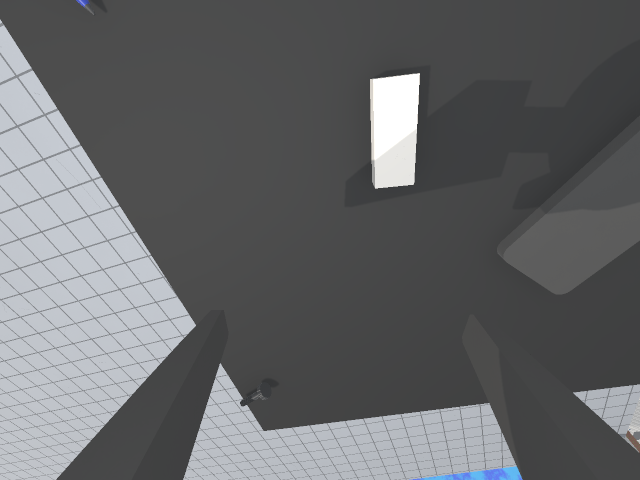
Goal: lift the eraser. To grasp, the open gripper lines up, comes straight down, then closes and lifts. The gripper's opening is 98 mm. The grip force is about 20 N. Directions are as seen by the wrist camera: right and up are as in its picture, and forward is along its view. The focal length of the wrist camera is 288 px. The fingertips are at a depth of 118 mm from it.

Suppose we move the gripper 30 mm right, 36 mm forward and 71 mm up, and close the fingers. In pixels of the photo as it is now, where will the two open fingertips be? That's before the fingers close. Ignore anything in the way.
[304, 170] and [487, 173]

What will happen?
The fingers miss it, and close on air.

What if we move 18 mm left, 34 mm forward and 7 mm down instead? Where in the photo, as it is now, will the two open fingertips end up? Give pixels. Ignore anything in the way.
[213, 316] and [399, 319]

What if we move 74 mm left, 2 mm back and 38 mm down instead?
[41, 417] and [283, 422]

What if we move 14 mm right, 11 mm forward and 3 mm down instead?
[264, 320] and [484, 324]

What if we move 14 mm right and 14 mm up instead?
[261, 286] and [501, 290]

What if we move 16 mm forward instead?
[237, 311] and [448, 315]

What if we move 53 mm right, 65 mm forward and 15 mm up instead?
[342, 269] and [497, 272]

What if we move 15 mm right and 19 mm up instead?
[263, 274] and [503, 278]
